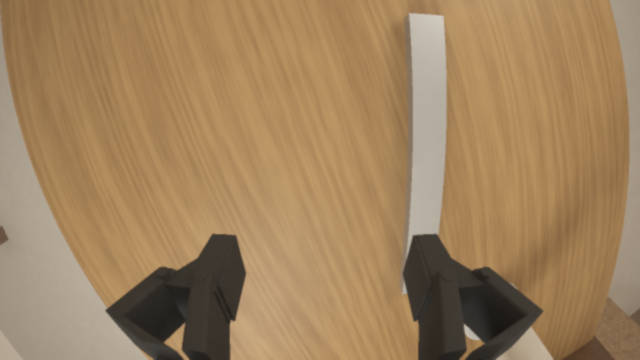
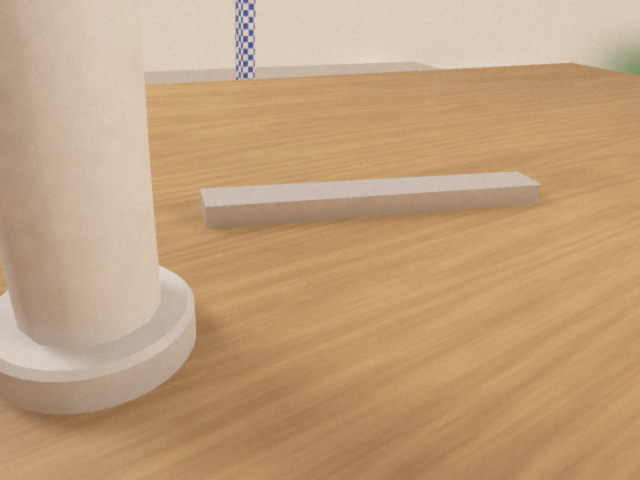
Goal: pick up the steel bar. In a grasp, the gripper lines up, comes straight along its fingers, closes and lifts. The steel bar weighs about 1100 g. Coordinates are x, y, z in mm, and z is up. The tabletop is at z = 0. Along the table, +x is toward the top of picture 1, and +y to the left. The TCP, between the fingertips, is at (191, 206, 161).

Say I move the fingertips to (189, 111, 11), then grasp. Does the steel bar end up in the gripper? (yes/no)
yes
